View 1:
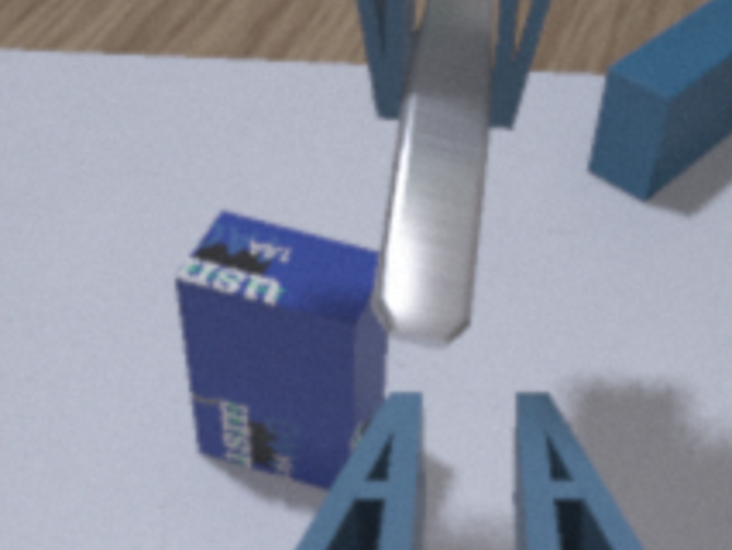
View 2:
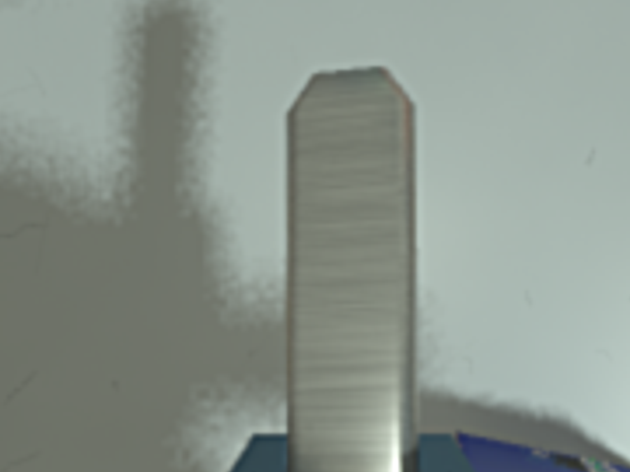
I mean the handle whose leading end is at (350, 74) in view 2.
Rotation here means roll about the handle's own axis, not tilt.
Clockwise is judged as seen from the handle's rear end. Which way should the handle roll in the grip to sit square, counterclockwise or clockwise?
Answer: clockwise

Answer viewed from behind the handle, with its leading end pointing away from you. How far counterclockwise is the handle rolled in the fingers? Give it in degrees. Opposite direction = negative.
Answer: 14

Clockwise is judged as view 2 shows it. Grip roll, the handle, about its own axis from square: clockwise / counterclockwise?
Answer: counterclockwise
